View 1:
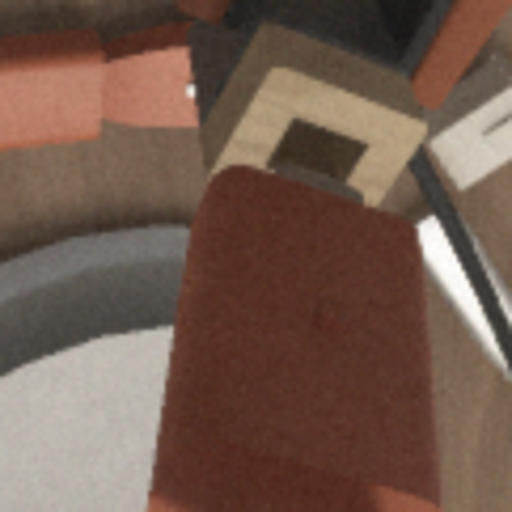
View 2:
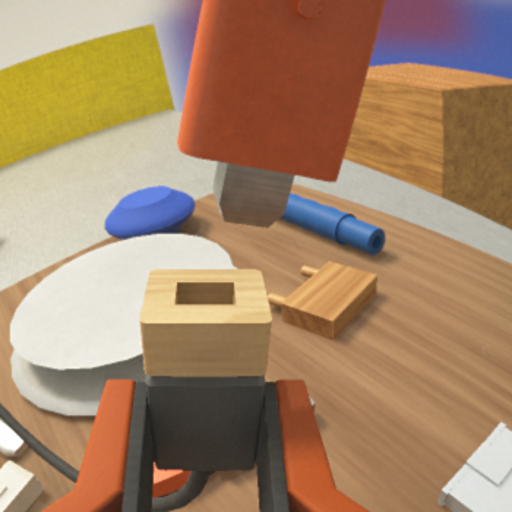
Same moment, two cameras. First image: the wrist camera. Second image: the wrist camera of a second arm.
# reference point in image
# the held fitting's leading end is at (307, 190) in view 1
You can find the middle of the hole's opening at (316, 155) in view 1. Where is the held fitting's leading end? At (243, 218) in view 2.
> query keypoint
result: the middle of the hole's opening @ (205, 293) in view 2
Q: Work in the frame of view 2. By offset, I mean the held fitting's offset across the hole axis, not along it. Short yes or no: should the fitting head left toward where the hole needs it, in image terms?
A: Yes
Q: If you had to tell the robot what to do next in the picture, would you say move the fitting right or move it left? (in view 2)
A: I'd say move it left.
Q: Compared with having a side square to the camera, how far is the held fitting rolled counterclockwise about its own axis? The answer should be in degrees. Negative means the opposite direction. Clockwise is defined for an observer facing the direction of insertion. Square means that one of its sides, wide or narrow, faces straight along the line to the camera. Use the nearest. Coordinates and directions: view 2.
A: 15.3
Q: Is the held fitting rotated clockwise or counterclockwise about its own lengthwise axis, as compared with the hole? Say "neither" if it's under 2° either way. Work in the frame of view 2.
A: Counterclockwise
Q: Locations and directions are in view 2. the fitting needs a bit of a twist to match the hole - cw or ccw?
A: cw
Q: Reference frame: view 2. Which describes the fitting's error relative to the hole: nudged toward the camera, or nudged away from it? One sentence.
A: It's nudged toward the camera.
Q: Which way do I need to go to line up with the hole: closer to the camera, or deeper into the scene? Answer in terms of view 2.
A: Deeper into the scene.
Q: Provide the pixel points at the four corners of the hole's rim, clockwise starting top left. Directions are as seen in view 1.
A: (294, 116), (370, 144), (338, 193), (263, 167)
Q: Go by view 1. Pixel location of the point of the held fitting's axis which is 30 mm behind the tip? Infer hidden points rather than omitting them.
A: (298, 437)
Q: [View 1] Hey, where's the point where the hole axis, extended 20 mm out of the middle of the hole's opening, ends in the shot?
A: (353, 297)
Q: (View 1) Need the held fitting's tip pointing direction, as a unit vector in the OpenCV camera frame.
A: [-0.01, -0.73, 0.68]
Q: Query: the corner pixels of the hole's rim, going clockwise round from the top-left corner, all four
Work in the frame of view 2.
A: (176, 282), (234, 282), (236, 305), (174, 305)
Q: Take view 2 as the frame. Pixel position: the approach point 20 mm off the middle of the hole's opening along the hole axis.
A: (205, 139)
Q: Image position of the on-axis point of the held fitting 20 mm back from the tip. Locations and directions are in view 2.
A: (283, 44)
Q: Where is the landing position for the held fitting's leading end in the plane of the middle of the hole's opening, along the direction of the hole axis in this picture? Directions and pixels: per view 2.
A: (239, 304)
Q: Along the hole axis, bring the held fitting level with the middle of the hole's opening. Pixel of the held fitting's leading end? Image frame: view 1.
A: (290, 115)
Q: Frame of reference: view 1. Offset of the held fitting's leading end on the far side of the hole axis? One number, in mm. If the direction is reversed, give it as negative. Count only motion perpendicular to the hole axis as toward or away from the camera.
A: -4.9
